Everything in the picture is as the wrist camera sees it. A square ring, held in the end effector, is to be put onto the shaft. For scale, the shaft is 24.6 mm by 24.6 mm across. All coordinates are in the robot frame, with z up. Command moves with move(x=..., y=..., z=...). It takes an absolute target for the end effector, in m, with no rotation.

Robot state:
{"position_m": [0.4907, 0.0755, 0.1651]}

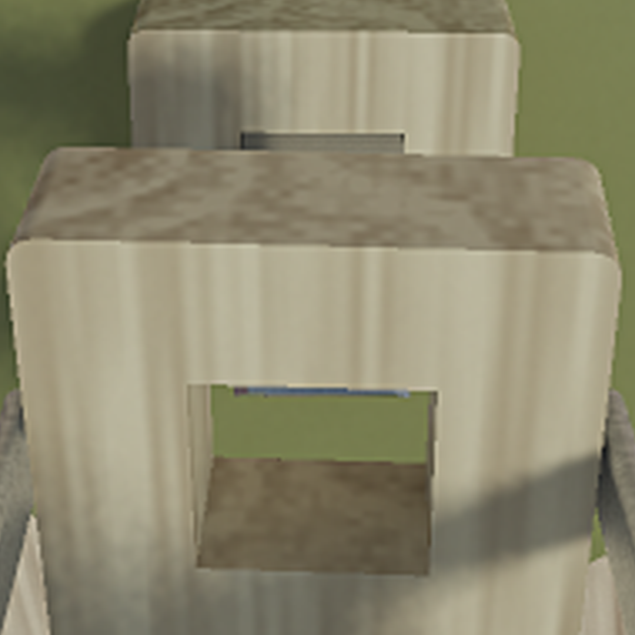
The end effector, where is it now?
[0.4907, 0.0755, 0.1651]

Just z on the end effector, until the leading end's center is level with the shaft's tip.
move(x=0.4907, y=0.0755, z=0.1332)

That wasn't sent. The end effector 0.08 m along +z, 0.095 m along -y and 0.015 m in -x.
move(x=0.4757, y=-0.0195, z=0.2451)
